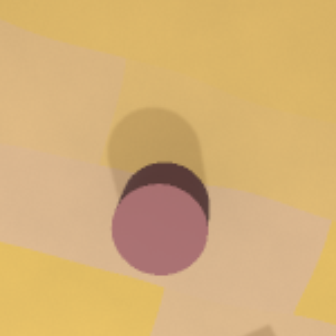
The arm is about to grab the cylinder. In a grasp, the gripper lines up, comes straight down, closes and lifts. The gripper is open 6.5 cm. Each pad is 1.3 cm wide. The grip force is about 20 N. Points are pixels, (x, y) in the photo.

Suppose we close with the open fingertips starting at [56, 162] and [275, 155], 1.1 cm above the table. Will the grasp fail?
Yes
